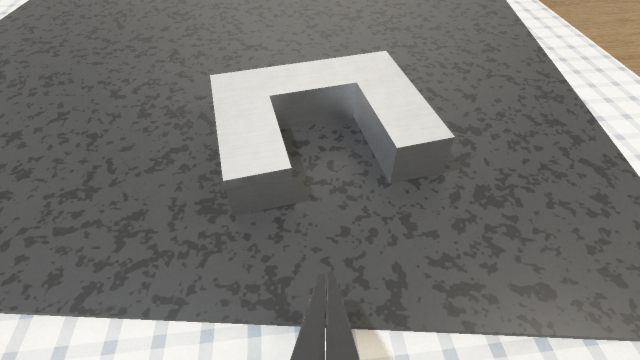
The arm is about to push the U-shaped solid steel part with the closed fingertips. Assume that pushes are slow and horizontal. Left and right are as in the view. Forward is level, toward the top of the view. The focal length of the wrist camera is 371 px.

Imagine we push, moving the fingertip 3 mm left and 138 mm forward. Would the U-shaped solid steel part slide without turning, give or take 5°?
Yes.
